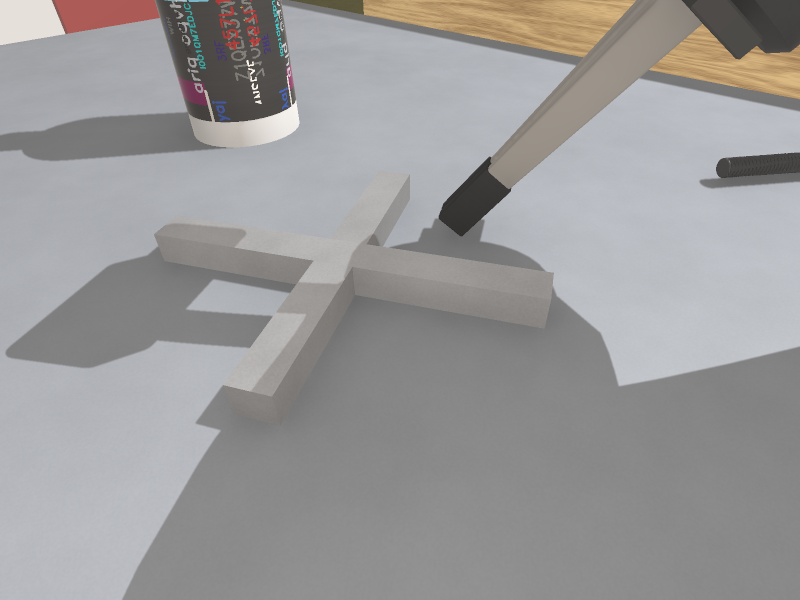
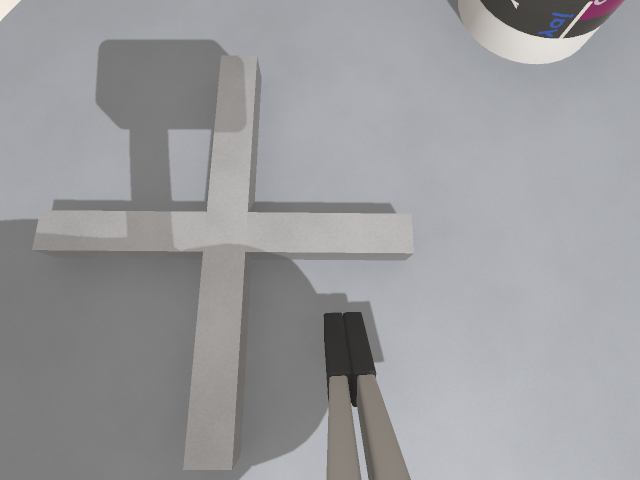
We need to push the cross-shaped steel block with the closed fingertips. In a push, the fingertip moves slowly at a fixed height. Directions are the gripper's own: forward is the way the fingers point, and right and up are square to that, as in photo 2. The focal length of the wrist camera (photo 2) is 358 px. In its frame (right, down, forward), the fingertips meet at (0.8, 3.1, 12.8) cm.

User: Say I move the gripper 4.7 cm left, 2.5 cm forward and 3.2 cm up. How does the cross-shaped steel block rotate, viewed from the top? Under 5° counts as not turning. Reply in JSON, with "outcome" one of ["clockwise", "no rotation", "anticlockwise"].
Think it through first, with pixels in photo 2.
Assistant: The push goes from (342, 327) to (215, 223).
In photo 2, it goes mostly left.
The center of mass is at (229, 236).
The push's line passes through the center of mass.
Pushing left, through the center of mass, slides it with almost no turn.
Answer: {"outcome": "no rotation"}
